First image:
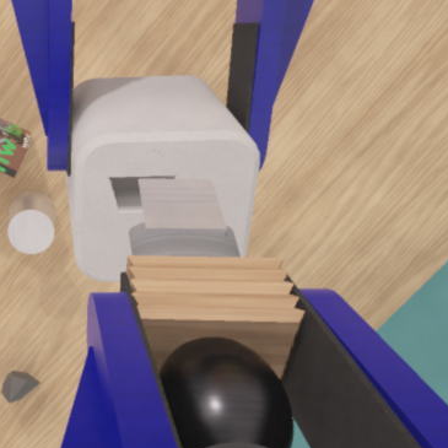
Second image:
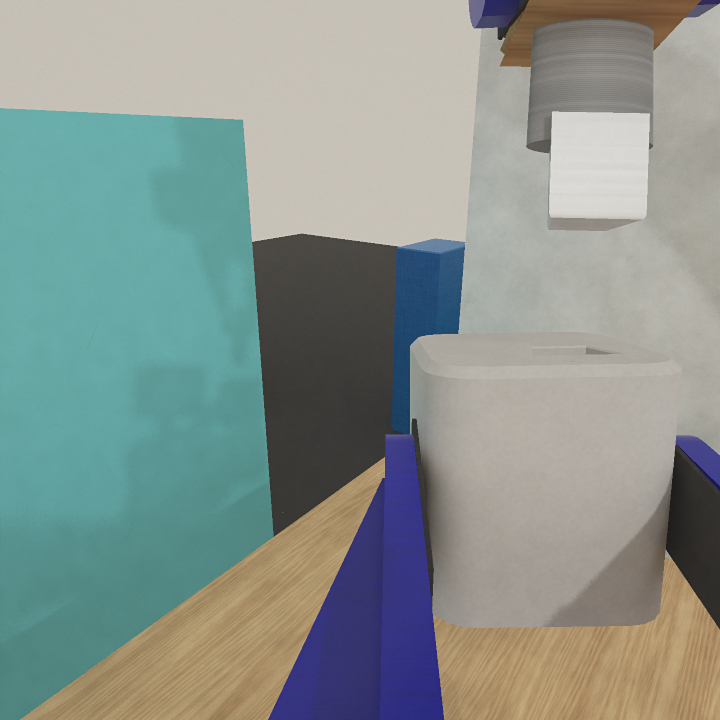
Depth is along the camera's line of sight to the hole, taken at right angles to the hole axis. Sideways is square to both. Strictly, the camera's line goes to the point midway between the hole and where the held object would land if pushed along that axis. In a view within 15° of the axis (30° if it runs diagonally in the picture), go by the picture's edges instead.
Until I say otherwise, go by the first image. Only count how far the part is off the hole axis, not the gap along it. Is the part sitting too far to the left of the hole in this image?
No

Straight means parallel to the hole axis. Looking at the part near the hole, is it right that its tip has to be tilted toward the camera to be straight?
No

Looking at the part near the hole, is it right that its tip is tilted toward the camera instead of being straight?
Yes

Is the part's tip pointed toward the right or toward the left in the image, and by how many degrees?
Toward the right, 6°

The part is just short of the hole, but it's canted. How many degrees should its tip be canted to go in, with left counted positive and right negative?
+6°

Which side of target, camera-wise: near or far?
Near.
